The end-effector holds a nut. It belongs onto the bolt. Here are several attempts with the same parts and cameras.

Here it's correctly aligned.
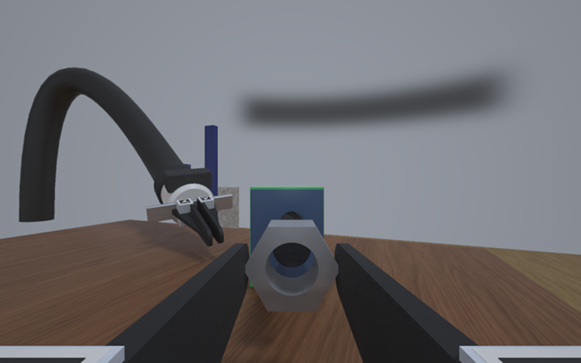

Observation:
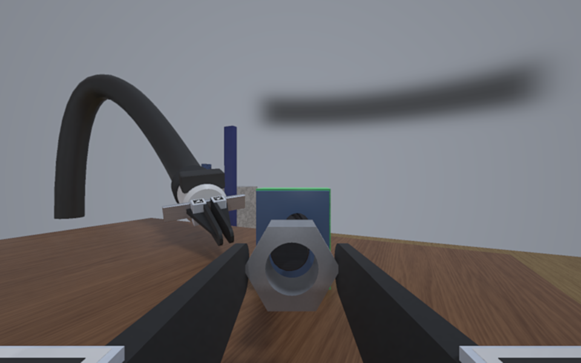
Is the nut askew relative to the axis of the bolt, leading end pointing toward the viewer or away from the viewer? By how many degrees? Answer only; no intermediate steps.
Away, 1 deg
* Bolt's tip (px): (289, 251)

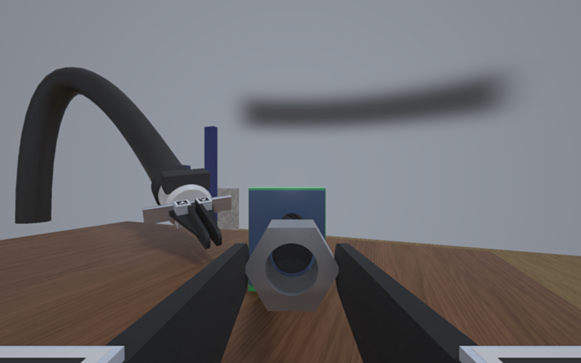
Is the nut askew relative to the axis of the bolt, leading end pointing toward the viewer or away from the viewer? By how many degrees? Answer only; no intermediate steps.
Toward, 2 deg
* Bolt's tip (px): (292, 252)

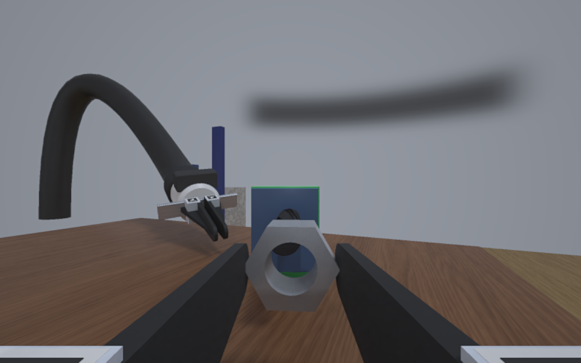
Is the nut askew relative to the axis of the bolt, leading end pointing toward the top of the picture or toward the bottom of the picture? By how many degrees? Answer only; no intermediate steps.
0 deg
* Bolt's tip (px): (284, 239)

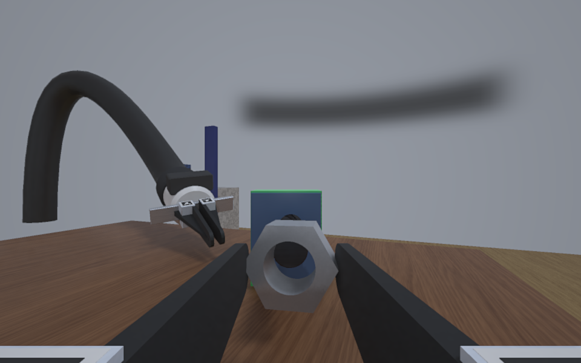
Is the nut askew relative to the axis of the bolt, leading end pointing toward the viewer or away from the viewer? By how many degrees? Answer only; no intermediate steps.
Away, 2 deg
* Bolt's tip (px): (290, 250)

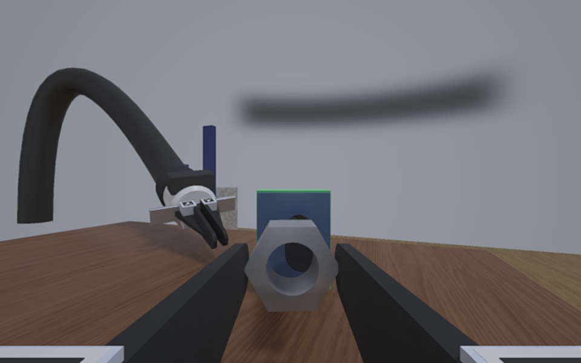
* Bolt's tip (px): (304, 253)

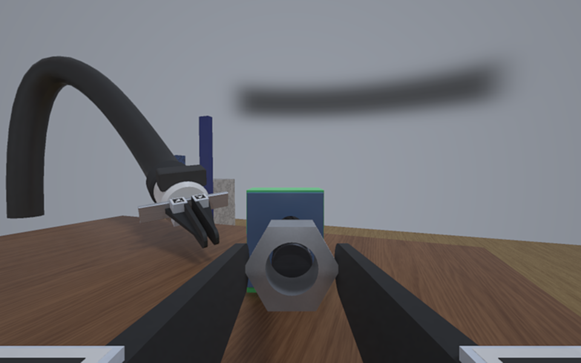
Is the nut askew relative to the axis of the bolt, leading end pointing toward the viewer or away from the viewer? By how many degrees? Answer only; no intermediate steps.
Away, 2 deg
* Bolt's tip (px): (292, 264)
